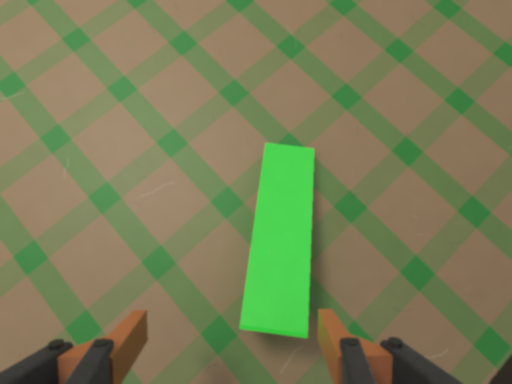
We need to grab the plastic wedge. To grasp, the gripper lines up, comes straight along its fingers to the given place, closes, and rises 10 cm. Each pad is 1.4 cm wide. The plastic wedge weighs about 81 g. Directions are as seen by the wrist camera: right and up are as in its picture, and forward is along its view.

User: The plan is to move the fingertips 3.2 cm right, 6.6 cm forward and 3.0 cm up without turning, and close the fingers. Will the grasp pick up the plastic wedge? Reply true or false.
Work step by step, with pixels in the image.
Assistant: Open fingertips: [232, 236] and [348, 236]
Their height above the table: 1.0 cm
Way in: clear.
The fingers overlap it by 2.4 cm from their tips.
Width at the pads: 3.6 cm
Once gripped, the pads press on it about 5° from head-on.
Weight: about 81 g
Center of mass: [278, 253]
The pads can hold that.
Answer: true
